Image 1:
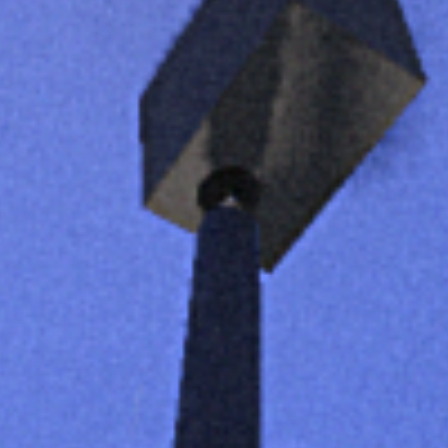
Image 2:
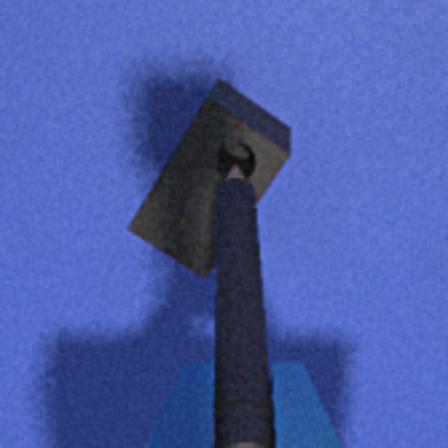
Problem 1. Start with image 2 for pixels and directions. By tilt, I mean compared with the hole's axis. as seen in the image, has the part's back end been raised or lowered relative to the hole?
it's been lowered.
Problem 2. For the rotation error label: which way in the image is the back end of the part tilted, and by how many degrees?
Right, 5°
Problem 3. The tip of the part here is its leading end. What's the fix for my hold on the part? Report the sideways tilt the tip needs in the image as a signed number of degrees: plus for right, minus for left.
5°
